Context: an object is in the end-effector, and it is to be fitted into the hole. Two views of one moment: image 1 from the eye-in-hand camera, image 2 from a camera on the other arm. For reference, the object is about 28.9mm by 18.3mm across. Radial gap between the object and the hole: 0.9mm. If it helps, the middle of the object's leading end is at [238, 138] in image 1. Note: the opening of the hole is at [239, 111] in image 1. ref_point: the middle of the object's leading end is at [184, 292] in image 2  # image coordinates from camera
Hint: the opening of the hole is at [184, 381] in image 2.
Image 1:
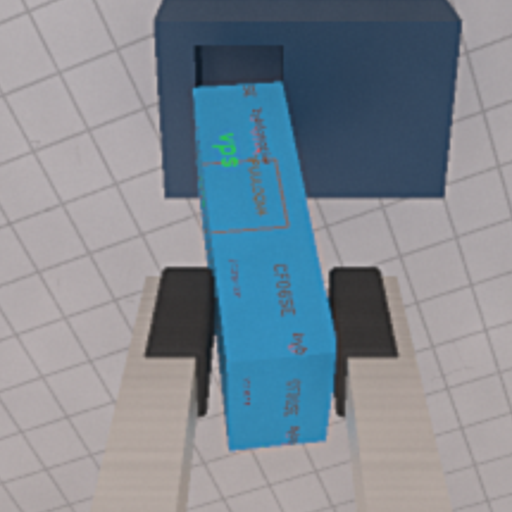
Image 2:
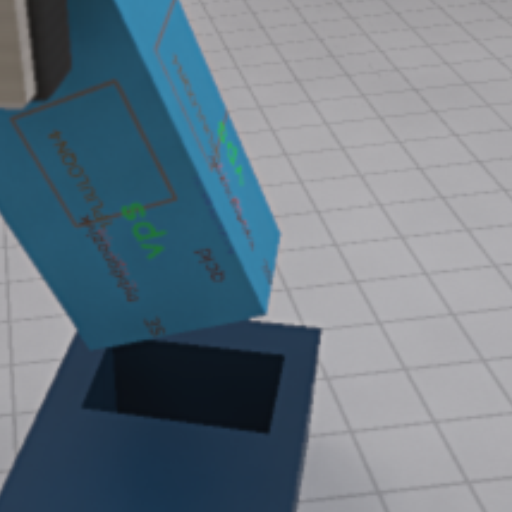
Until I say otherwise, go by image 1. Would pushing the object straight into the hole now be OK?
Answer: Not yet. Swing the object's tail end 9.5° left and 21.2° toward the camera, pivoting on its tip. Then guide it straight in.
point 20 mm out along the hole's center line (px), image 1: [237, 141]
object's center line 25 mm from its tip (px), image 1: [251, 223]
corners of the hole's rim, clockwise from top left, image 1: [193, 44], [283, 44], [282, 172], [199, 172]
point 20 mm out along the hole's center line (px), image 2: [184, 281]
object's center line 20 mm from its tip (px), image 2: [128, 190]
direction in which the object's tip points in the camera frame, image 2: [0.47, 0.65, 0.60]
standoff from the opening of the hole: 18.0 mm
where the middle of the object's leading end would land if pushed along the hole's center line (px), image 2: [184, 381]
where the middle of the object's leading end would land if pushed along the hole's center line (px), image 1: [240, 111]
